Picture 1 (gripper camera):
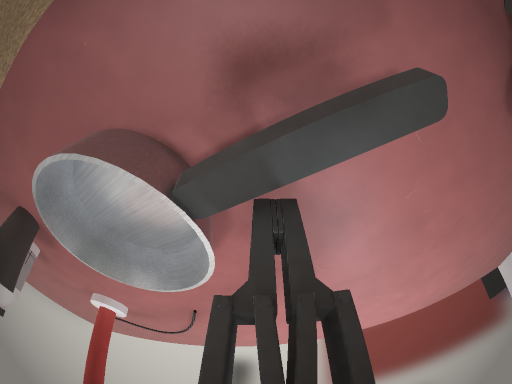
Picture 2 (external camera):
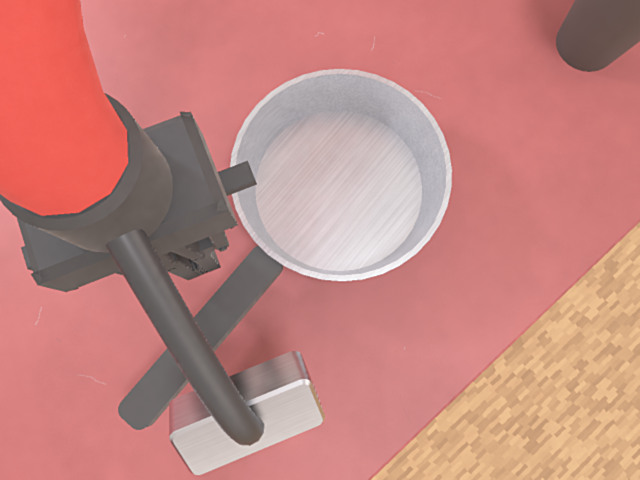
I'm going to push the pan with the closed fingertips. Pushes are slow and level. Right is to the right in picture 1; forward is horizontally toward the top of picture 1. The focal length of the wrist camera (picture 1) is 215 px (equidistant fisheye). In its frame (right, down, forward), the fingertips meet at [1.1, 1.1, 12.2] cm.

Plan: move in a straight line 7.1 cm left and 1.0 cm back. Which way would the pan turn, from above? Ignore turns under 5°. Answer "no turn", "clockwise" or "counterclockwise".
no turn
